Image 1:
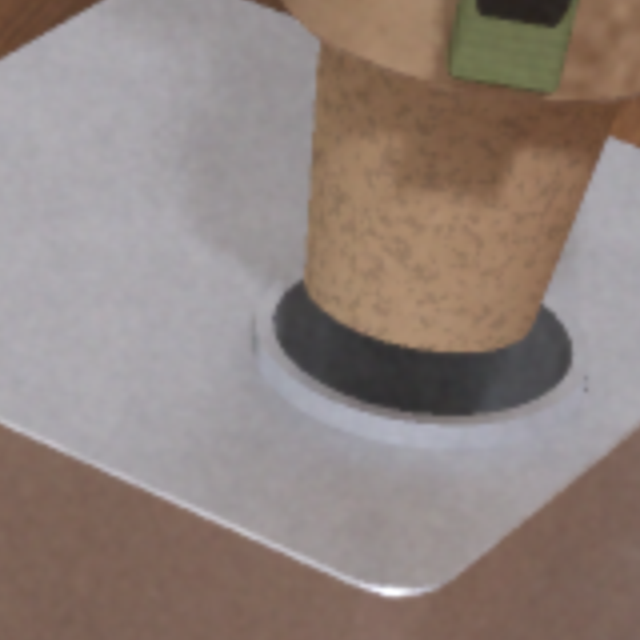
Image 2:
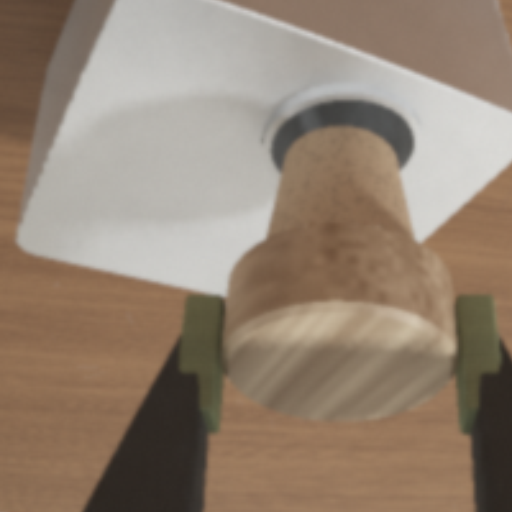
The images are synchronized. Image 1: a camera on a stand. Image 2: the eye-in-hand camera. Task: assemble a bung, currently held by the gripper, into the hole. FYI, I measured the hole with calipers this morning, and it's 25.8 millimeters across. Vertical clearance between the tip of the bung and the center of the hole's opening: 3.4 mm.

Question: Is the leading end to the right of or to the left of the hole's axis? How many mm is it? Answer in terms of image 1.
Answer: left, 0.8 mm

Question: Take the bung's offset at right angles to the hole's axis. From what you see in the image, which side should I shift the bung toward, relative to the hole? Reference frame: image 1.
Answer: The right

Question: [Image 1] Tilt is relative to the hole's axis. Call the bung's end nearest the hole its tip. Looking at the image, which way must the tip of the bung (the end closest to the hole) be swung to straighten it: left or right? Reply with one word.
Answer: right

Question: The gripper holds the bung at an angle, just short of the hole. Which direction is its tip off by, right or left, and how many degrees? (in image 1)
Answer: Left, 3.6 degrees
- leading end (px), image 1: (418, 297)
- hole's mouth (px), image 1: (422, 335)
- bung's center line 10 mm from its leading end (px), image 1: (442, 193)
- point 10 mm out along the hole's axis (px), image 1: (437, 235)
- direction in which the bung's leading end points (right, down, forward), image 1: [-0.11, 0.87, 0.49]
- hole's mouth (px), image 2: (343, 149)
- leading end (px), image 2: (340, 166)
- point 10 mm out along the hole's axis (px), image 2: (347, 193)
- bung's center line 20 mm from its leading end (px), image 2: (340, 257)
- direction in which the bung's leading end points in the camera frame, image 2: [0.00, -0.83, 0.56]
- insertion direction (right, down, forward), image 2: [-0.08, -0.86, 0.50]
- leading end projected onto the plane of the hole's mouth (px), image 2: (339, 151)
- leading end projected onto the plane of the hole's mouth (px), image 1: (413, 330)

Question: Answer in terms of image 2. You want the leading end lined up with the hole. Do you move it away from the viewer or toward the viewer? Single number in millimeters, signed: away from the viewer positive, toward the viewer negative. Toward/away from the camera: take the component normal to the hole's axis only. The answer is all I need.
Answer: -0.7

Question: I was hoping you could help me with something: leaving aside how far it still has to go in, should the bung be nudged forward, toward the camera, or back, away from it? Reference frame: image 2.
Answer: forward
